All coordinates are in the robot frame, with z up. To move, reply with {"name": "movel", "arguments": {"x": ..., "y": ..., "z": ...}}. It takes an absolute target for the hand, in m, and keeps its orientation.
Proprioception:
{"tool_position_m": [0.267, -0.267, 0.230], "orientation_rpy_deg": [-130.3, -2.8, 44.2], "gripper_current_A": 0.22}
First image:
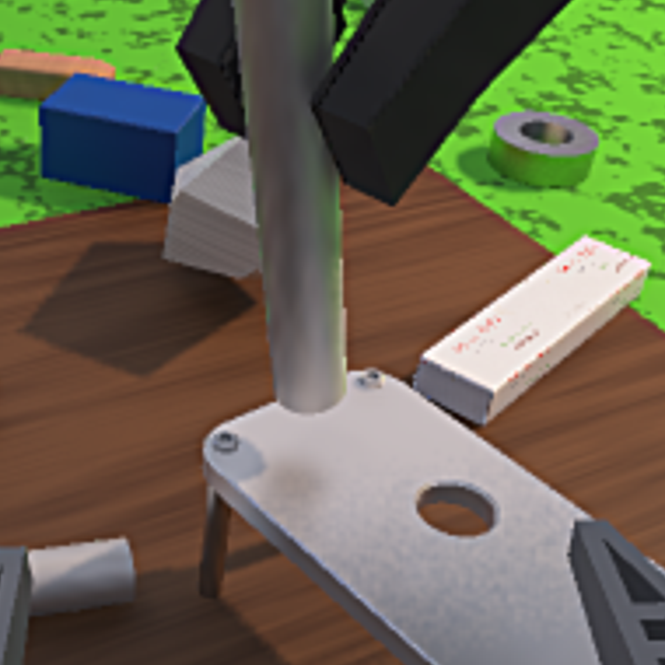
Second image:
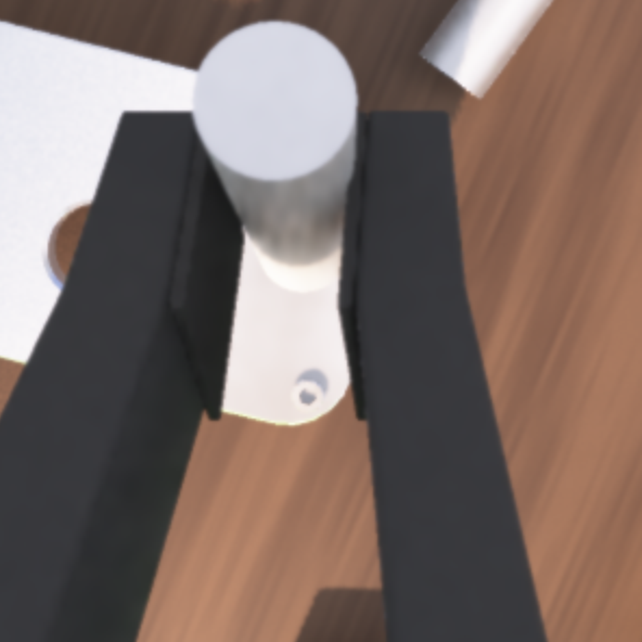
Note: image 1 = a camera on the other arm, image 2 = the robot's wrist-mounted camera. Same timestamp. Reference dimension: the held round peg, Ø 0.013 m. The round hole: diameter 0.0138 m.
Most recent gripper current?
0.22 A
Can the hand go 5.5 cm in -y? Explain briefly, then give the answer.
Now at [0.267, -0.267, 0.230]
Move by [0.000, -0.055, 0.000]
x: 0.267 + 0.000 = 0.267
y: -0.267 - 0.055 = -0.322
z: 0.230 + 0.000 = 0.230
=> {"name": "movel", "arguments": {"x": 0.267, "y": -0.322, "z": 0.230}}
